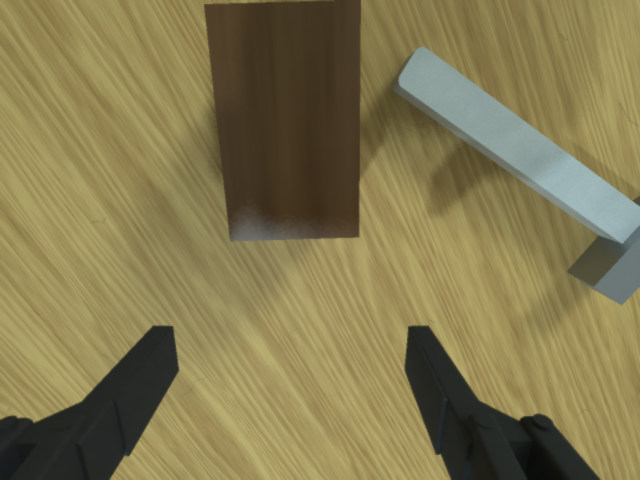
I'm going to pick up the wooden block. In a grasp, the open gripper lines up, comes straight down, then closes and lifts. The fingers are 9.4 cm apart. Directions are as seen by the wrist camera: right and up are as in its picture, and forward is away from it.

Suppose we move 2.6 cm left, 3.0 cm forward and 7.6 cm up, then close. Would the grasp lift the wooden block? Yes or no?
No
